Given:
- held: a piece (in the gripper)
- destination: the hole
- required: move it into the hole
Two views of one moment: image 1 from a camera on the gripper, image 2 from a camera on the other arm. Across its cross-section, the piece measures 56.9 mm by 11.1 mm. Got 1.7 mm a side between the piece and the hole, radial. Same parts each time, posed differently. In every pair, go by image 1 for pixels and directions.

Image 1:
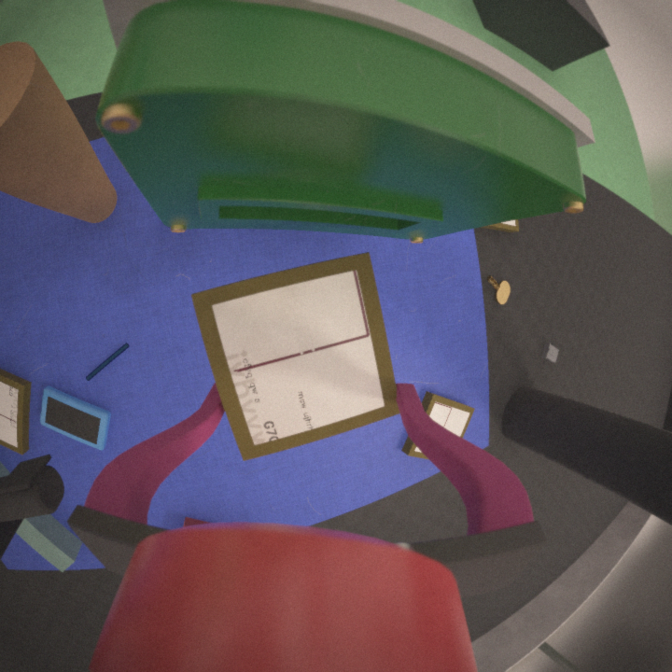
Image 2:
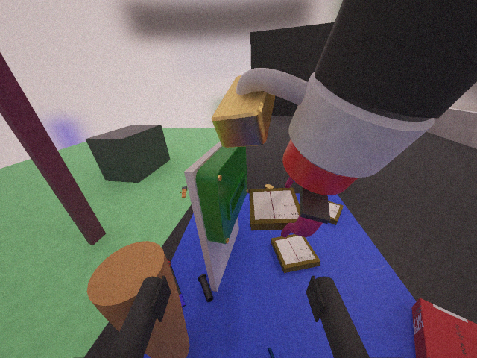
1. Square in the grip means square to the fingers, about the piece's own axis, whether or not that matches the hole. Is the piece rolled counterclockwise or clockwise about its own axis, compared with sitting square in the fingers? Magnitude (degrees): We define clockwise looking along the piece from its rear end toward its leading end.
Clockwise, 14°
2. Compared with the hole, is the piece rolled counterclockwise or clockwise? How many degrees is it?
Counterclockwise, 7°
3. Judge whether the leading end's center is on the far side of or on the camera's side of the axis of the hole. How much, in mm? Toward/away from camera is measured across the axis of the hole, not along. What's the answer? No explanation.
Far side, 9 mm
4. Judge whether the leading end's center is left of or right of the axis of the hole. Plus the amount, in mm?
Left, 13 mm
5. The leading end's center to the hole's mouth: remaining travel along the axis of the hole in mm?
16 mm

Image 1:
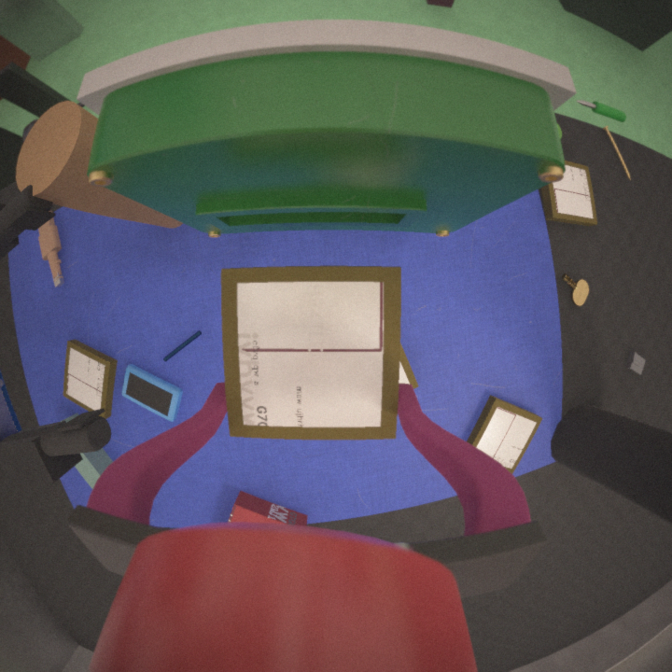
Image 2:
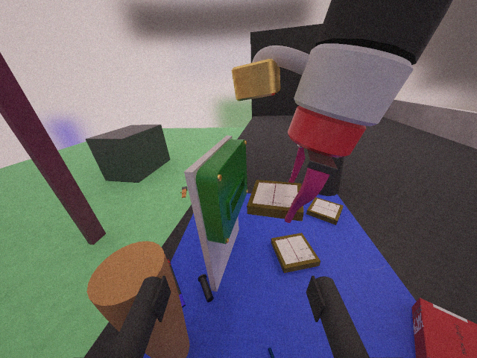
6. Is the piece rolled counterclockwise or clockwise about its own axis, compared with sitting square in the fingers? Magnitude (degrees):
0°
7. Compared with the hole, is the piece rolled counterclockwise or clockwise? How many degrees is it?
0°
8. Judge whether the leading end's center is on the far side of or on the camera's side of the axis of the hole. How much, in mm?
0 mm
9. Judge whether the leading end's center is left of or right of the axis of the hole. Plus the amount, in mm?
0 mm
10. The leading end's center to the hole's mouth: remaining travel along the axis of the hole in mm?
17 mm

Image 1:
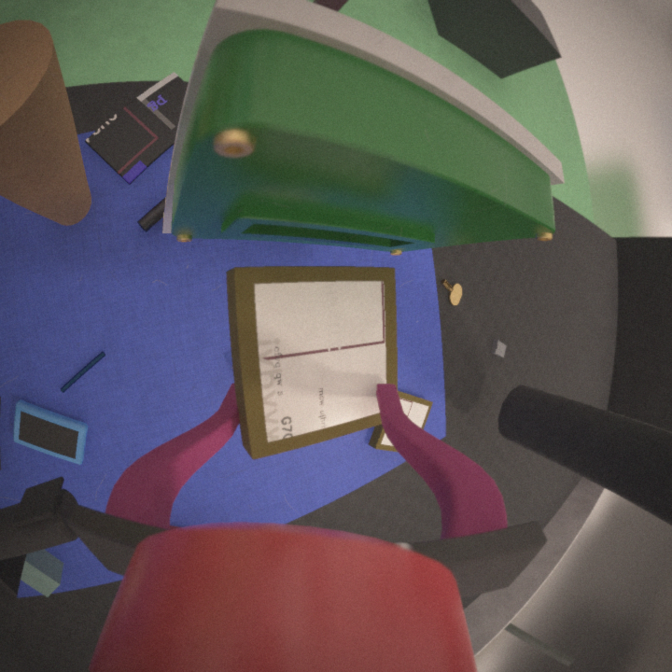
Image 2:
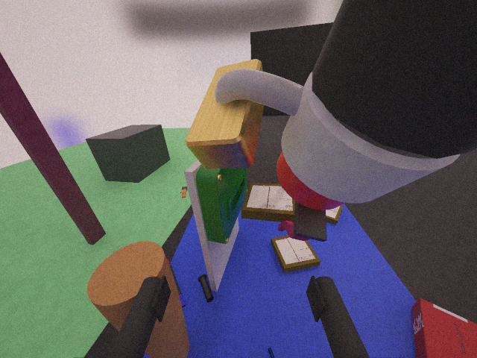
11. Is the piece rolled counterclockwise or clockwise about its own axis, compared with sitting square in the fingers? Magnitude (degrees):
Clockwise, 31°
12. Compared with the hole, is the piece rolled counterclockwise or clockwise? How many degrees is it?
0°
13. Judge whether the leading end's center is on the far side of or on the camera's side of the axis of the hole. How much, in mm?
Camera's side, 2 mm
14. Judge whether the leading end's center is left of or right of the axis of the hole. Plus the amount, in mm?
Left, 6 mm
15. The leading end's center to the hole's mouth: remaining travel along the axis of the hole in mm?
11 mm
